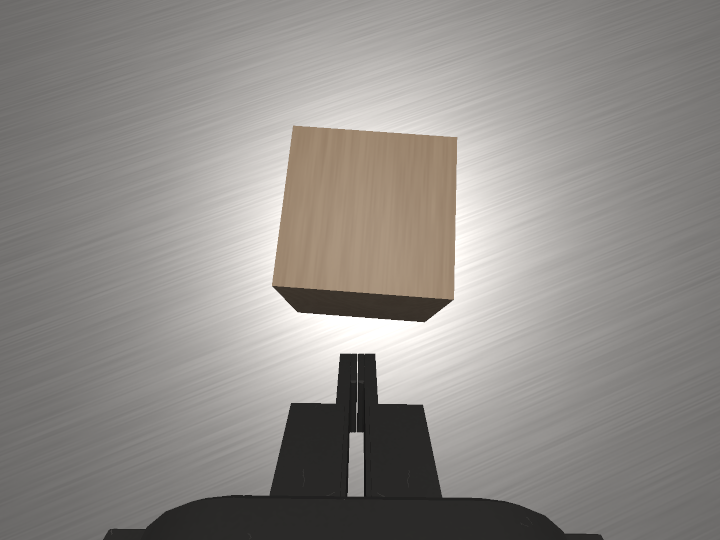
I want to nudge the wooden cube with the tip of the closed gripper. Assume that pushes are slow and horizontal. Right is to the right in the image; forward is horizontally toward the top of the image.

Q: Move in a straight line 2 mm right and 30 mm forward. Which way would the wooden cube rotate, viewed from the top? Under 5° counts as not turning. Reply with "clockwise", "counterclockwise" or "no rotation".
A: no rotation

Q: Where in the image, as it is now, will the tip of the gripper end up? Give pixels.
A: [362, 284]

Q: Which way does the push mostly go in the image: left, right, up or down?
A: up

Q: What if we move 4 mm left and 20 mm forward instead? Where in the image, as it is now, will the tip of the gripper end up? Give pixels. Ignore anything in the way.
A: [345, 313]
